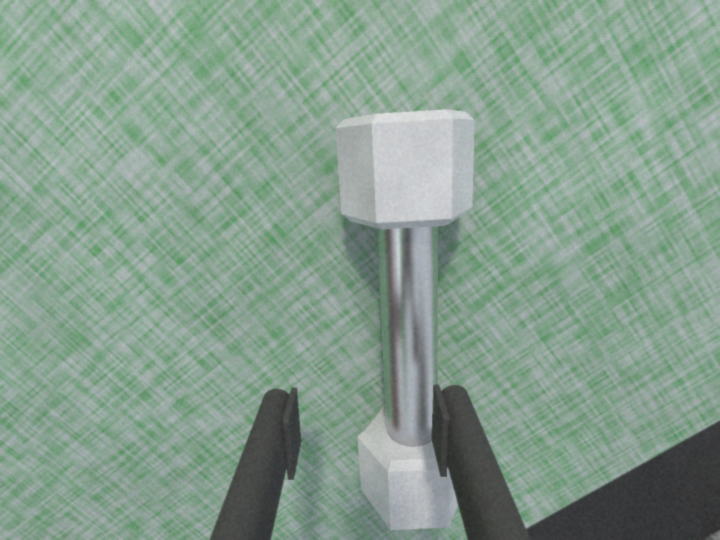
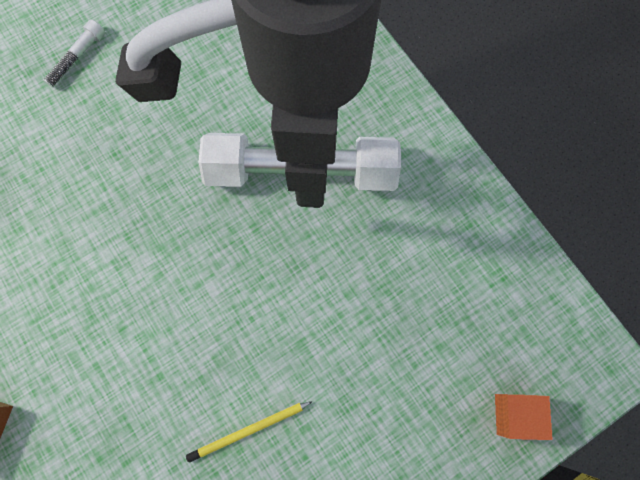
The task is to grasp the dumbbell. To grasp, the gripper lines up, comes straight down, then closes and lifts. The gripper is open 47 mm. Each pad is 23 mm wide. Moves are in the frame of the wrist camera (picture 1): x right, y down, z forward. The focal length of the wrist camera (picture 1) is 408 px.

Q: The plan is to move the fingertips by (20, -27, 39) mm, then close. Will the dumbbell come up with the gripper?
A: Yes.

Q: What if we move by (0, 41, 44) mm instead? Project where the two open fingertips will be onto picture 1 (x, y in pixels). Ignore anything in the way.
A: (313, 469) and (415, 467)

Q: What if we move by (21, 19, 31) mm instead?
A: (358, 433) and (467, 431)

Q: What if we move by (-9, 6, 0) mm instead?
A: (274, 430) and (407, 427)

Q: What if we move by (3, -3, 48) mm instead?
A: (321, 372) and (420, 370)

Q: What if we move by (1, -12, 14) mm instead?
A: (307, 369) and (427, 367)

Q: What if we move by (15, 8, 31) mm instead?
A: (343, 407) and (453, 404)
